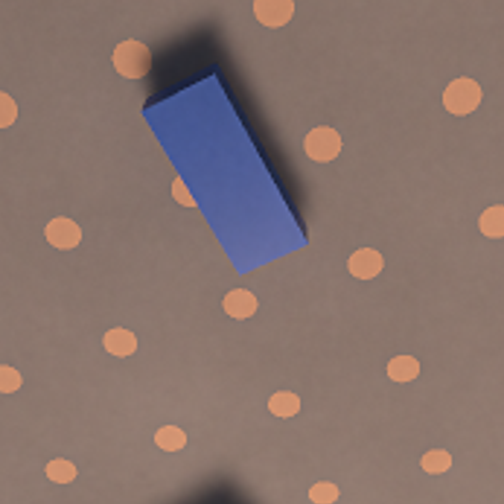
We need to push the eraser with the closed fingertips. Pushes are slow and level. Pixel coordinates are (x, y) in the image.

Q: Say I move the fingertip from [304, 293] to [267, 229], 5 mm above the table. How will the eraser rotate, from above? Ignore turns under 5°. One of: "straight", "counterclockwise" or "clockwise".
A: straight
